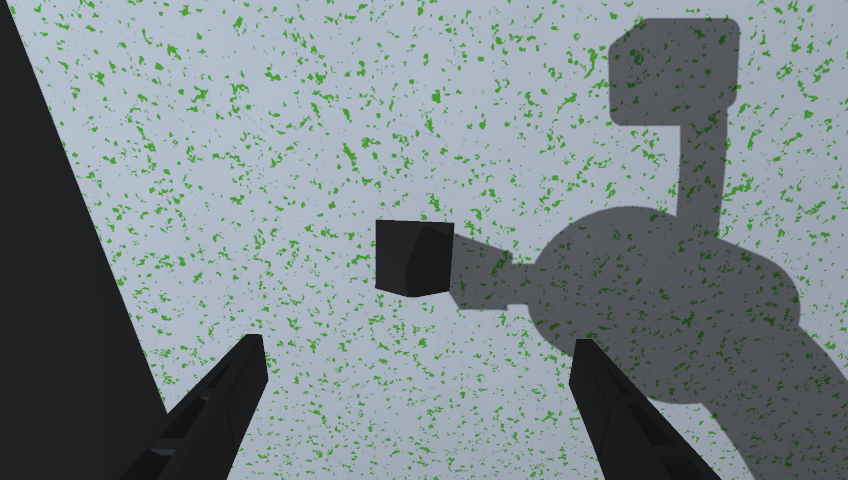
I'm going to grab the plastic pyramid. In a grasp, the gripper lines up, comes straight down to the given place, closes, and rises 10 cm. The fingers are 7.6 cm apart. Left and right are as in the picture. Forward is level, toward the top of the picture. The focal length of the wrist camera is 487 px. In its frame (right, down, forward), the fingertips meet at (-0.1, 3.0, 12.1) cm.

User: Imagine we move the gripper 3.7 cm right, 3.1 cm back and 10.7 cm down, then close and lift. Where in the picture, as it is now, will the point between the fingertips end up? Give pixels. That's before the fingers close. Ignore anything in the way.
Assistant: (500, 268)

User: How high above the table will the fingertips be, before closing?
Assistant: 2.2 cm

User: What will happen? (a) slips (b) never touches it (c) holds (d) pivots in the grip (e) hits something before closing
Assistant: e
